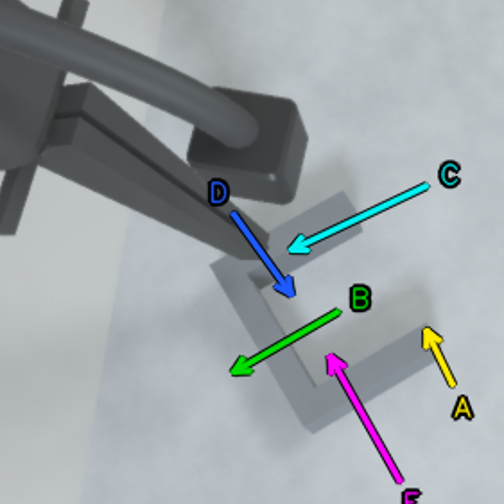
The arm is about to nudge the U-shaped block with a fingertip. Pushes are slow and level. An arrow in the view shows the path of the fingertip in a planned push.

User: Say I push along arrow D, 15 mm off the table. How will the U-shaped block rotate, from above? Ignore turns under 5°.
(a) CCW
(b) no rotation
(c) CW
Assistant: b

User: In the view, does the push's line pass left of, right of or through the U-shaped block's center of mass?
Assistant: Through it

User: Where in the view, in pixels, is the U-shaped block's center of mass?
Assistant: [311, 322]

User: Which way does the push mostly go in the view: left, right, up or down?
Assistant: down

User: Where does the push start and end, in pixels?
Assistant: From [233, 214] to [290, 293]
